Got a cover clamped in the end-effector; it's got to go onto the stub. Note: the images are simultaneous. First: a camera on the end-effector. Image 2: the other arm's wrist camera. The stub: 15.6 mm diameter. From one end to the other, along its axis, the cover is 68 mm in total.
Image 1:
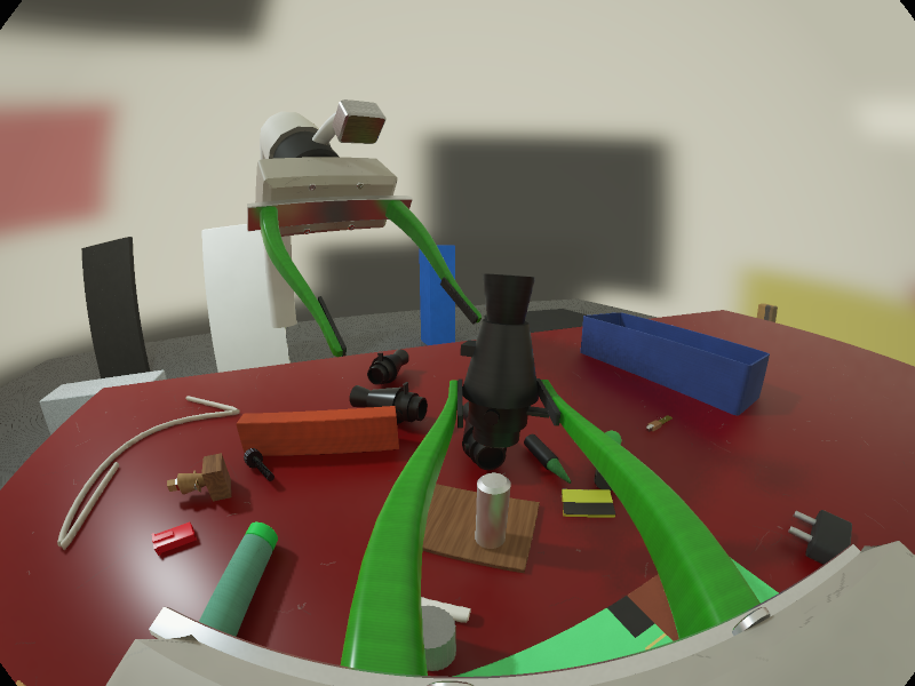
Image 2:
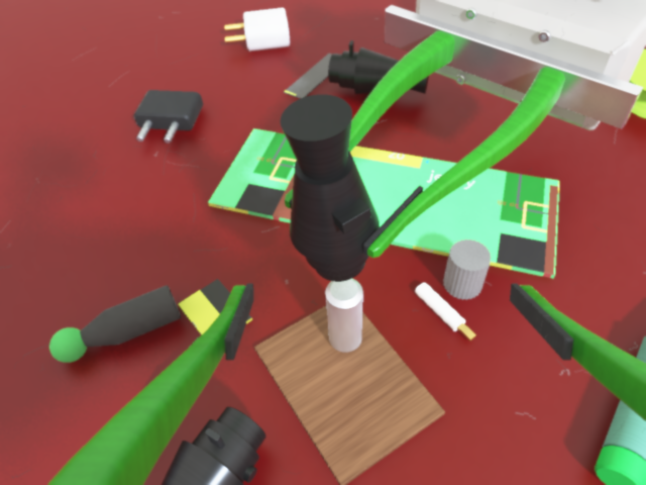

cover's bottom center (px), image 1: [496, 437]
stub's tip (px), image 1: [494, 480]
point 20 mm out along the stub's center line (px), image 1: [496, 444]
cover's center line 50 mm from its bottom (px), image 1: [505, 322]
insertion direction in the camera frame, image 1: [0.00, 0.96, 0.28]
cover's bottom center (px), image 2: [339, 260]
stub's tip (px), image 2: [344, 289]
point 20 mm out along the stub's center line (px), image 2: [343, 260]
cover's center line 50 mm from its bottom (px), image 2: [323, 164]
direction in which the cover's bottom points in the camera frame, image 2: [0.12, 0.63, 0.77]
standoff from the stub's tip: 22 mm
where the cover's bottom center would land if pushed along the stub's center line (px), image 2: [340, 292]
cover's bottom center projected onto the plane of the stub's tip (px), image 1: [493, 477]

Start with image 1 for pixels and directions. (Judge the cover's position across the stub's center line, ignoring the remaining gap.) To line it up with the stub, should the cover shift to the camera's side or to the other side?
the camera's side

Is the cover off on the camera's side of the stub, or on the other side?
the other side

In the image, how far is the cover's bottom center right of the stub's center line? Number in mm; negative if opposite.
0

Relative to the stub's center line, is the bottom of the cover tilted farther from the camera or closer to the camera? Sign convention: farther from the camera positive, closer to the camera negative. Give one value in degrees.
-4

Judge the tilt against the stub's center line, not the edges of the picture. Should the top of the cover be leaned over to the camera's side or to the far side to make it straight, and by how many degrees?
To the camera's side, 4 degrees.

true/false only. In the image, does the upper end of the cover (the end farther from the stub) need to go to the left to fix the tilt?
true

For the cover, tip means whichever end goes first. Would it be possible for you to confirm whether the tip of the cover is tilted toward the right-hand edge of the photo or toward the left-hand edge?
It is tilted toward the left-hand edge.
